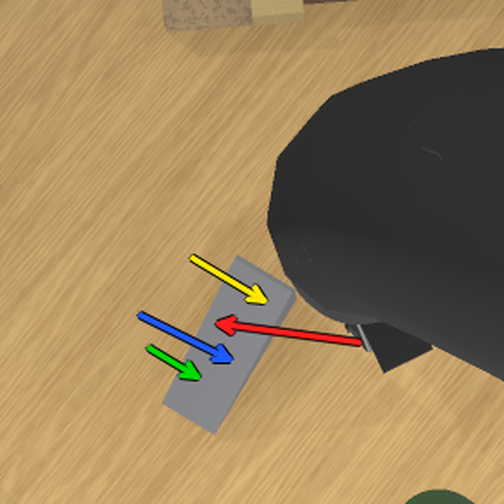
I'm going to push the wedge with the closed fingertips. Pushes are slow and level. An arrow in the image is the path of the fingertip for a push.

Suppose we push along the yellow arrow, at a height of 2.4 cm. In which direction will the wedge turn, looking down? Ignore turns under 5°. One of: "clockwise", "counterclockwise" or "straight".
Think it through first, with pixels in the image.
The push goes from (192, 258) to (263, 300).
In the image, it goes mostly right.
The center of mass is at (239, 328).
The push's line passes above the center of mass.
Pushing right, above the center of mass, turns it clockwise.
Answer: clockwise
